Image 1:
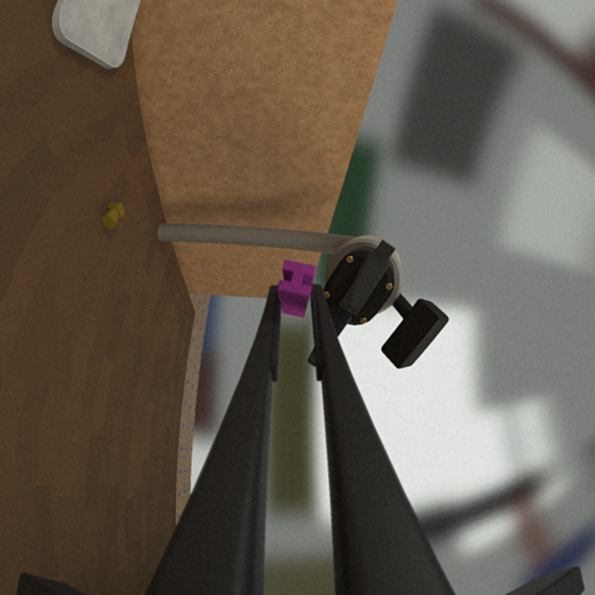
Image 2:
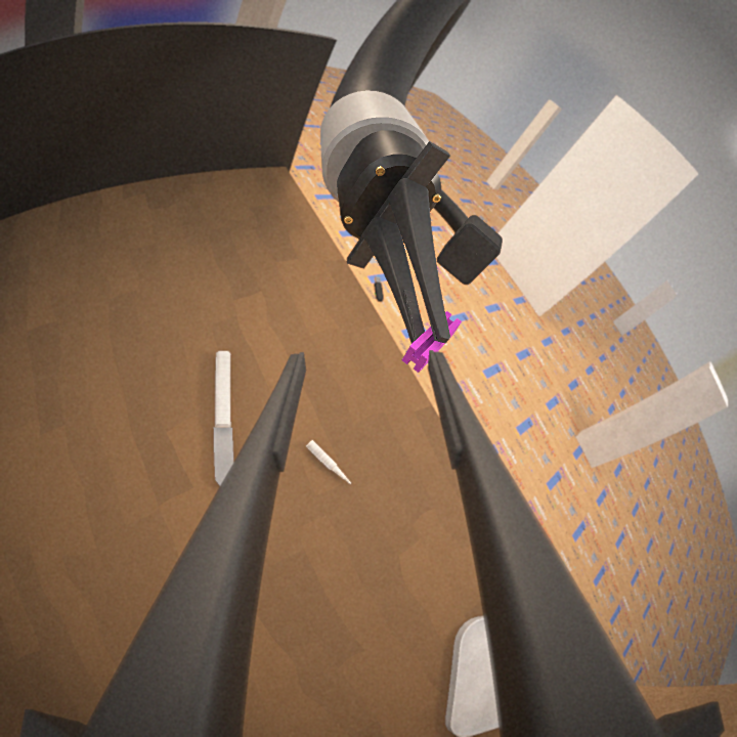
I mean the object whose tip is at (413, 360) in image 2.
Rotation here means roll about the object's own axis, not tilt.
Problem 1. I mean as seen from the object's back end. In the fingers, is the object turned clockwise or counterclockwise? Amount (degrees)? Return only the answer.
clockwise, 13°
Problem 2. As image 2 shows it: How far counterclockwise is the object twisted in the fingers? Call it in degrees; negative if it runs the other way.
+13
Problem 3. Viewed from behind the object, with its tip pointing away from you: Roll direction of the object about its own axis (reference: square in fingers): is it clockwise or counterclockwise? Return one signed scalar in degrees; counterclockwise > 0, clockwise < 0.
-13
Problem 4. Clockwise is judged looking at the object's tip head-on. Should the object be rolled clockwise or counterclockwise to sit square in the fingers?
clockwise
